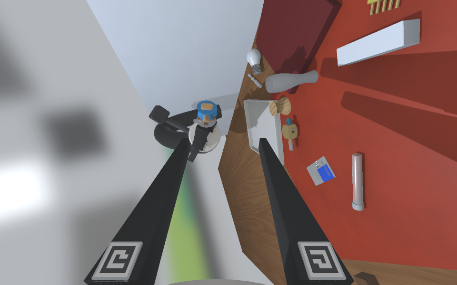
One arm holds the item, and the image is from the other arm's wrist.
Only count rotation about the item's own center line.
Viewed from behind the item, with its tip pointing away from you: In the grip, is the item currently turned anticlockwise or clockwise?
Clockwise

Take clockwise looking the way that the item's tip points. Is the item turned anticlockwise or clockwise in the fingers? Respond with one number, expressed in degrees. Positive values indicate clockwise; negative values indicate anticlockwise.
+26
